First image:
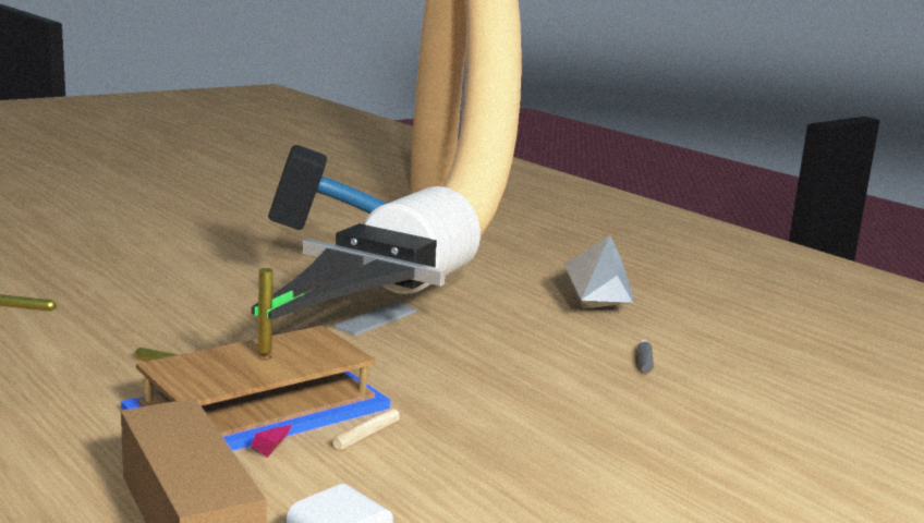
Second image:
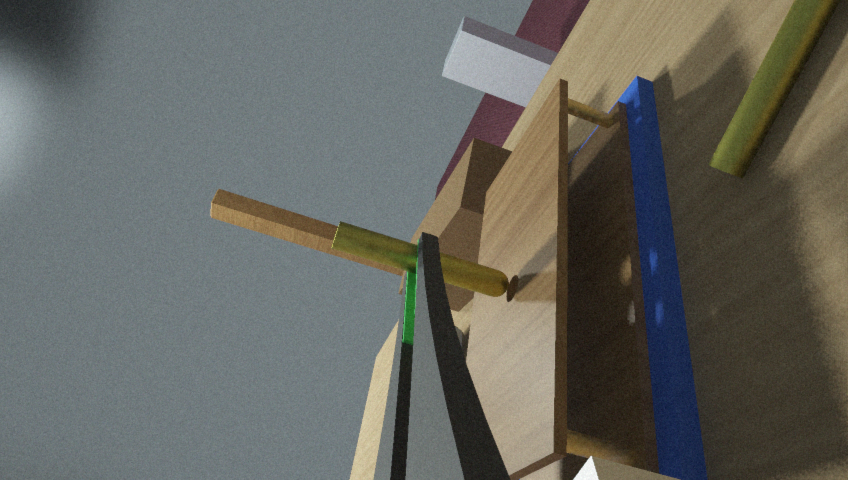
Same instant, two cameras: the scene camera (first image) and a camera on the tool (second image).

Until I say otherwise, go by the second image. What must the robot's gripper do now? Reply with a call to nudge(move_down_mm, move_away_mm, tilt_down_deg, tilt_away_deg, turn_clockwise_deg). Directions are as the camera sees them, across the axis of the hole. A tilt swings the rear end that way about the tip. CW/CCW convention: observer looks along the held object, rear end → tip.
nudge(-0.1, 0.1, 0, 0, 0)
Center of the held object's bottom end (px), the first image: (264,354)
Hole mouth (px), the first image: (264,357)
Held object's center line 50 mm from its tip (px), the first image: (265,279)
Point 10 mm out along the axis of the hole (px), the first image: (264,342)
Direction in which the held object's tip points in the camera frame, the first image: [-0.07, 0.95, 0.31]
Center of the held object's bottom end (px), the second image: (507,287)
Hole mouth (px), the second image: (512,288)
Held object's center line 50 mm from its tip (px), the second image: (354,240)
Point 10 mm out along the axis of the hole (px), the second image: (482,279)
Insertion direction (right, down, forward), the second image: [0.94, 0.30, 0.17]
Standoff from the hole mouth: 1.7 mm
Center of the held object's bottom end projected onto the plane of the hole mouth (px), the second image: (512,288)
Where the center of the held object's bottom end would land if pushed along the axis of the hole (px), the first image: (264,357)
